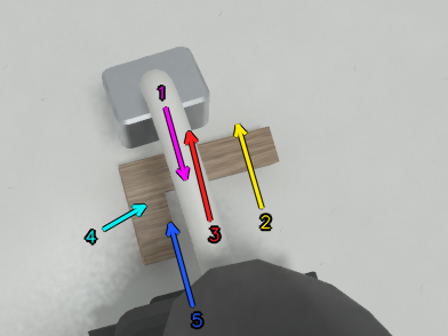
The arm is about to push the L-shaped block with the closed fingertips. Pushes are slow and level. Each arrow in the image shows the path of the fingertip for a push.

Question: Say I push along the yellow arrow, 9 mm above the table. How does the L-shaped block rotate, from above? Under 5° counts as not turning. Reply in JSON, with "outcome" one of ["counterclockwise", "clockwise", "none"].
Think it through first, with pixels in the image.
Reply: The push goes from [261, 207] to [237, 125].
In the image, it goes mostly up.
The center of mass is at [184, 183].
The push's line passes right of the center of mass.
Pushing up, right of the center of mass, turns it counterclockwise.
Answer: {"outcome": "counterclockwise"}
